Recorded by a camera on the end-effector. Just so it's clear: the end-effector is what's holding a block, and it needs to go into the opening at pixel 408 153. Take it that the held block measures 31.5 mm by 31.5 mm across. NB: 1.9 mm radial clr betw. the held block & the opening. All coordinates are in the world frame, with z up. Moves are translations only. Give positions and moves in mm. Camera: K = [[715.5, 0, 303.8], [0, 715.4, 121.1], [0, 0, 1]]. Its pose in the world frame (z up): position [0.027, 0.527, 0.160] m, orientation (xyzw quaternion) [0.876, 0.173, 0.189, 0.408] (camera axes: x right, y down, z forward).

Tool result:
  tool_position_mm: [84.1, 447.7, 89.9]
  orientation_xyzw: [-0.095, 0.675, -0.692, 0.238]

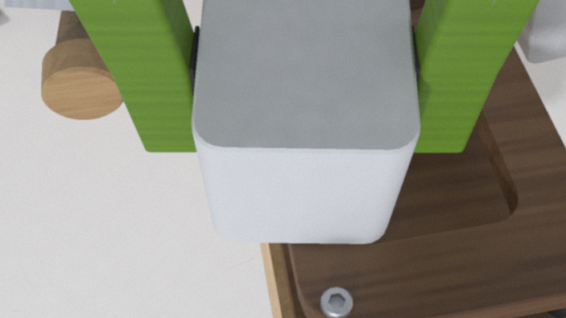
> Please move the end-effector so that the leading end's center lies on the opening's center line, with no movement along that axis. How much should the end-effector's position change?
[19.0, 9.8, 0.0]
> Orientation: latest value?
[-0.095, 0.675, -0.692, 0.238]
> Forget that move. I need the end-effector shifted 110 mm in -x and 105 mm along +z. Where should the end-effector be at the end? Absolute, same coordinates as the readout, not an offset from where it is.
[-25.9, 447.7, 194.9]
